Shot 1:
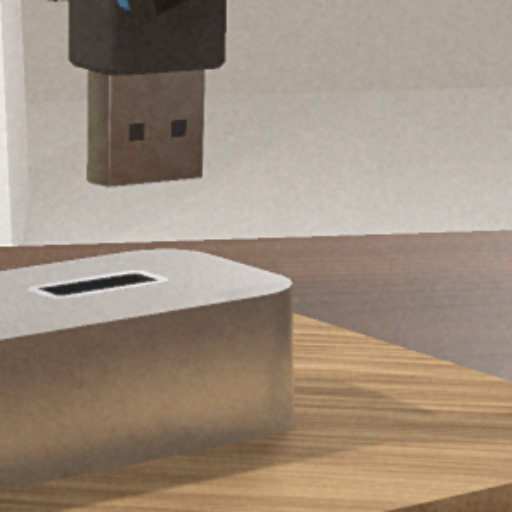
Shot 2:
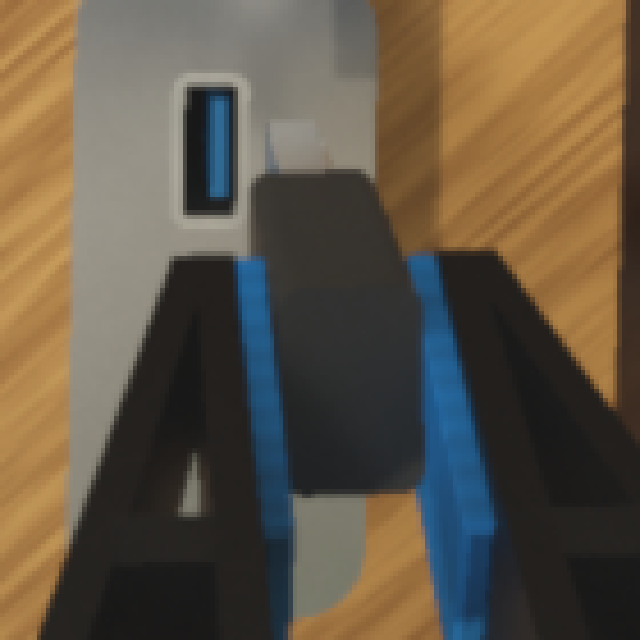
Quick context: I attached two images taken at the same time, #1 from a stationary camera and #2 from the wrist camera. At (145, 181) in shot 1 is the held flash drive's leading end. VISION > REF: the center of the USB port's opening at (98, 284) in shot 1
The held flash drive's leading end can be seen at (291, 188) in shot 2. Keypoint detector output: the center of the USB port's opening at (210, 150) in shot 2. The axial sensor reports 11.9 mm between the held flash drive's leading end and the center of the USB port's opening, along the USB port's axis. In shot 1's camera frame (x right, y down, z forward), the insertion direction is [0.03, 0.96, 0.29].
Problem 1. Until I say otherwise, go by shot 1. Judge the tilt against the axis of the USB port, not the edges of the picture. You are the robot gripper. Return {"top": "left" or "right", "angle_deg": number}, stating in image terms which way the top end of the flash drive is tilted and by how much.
{"top": "right", "angle_deg": 2.7}
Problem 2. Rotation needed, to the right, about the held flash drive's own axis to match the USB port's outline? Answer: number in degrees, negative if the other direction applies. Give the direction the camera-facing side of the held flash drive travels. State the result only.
-1.8
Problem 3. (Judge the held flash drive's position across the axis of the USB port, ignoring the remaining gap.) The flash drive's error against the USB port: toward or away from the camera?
Toward
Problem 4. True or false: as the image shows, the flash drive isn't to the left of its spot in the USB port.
True
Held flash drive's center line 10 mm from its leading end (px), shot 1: (146, 85)
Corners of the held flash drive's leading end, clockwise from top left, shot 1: (85, 182), (180, 173), (203, 179), (108, 189)
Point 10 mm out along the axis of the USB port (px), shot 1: (95, 193)
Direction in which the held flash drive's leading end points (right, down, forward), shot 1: [-0.02, 0.96, 0.29]
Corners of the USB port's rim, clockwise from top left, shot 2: (184, 84), (238, 85), (236, 217), (181, 216)
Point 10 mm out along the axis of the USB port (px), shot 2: (217, 205)
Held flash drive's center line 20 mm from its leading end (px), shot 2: (328, 311)
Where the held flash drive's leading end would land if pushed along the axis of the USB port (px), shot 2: (277, 125)
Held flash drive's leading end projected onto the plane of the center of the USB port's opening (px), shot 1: (148, 291)
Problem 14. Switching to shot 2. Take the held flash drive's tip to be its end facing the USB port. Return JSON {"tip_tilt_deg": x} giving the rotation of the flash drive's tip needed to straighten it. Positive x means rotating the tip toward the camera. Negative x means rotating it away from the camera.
{"tip_tilt_deg": 1.9}
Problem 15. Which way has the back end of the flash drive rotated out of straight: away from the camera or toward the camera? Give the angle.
Toward the camera, 1.9°
